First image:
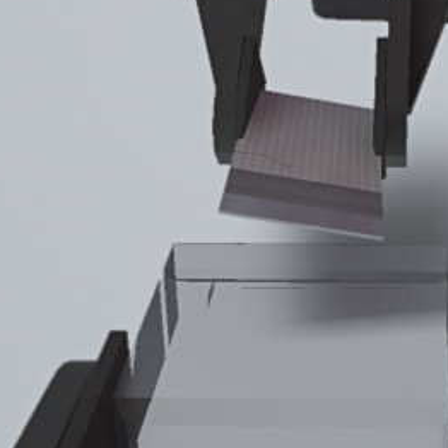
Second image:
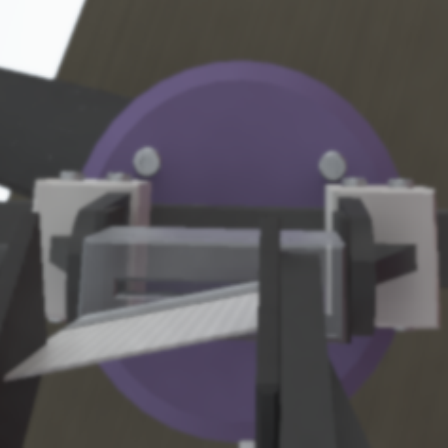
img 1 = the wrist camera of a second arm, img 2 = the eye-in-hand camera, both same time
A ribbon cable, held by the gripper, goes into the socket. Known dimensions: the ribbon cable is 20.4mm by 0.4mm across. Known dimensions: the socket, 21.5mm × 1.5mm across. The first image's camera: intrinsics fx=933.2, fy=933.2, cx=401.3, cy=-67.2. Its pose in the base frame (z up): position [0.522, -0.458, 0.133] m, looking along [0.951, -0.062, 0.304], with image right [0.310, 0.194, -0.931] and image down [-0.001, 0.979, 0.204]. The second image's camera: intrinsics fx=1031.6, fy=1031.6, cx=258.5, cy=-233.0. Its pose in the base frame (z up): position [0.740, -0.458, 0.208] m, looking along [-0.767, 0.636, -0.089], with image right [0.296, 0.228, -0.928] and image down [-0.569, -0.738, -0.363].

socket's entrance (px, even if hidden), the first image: (311,280)
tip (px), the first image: (301,225)
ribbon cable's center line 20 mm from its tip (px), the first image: (310,144)
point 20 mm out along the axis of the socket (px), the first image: (326,182)
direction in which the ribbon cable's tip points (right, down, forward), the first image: [0.04, 0.28, -0.96]
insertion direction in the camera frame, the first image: [0.00, 0.29, -0.96]
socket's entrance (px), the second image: (212,290)
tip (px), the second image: (182,298)
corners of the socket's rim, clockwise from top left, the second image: (117,280), (308,285), (308,300), (116,295)
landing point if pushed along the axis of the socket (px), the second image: (191,286)
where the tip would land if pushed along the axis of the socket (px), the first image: (290,282)

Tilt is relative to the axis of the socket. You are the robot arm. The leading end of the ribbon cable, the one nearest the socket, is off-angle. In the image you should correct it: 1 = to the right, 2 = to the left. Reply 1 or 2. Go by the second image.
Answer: 2

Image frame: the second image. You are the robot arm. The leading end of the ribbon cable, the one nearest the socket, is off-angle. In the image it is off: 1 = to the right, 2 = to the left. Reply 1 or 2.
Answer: 1

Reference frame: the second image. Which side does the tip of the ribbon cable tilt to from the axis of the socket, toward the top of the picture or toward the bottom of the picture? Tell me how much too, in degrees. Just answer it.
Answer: 0°

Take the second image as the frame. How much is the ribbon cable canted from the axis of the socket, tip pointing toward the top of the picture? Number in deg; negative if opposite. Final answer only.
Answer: 0

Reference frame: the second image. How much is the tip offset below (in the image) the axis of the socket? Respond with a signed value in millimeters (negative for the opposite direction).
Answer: 0

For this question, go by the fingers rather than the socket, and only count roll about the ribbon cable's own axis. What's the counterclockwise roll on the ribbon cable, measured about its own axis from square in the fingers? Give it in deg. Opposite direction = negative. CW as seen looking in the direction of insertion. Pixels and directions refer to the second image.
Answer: 12

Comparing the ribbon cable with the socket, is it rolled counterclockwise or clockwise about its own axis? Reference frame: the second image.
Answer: counterclockwise

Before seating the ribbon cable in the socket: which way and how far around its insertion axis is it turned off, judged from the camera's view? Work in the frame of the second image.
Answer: counterclockwise 12°

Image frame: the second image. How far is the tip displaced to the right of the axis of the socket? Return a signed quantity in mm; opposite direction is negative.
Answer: -2

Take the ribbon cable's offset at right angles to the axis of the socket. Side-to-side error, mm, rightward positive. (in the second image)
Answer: -2 mm

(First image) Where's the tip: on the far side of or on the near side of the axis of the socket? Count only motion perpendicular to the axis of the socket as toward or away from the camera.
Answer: far side
